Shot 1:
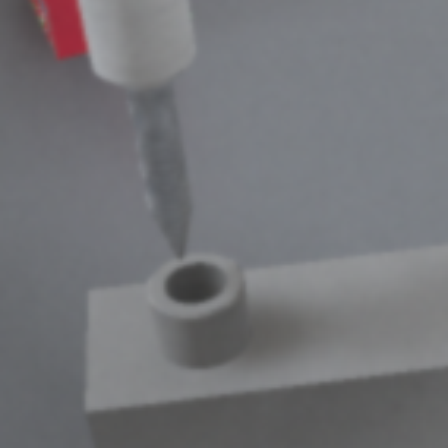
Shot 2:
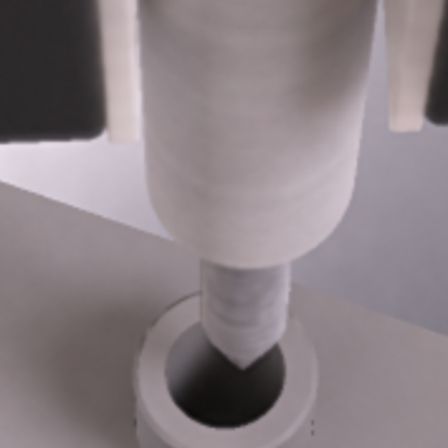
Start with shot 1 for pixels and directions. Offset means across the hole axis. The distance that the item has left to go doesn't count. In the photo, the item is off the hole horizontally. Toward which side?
The left side
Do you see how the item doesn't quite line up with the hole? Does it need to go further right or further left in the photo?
It needs to go further right.
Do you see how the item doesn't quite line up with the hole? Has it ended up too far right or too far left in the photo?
It's ended up too far left.
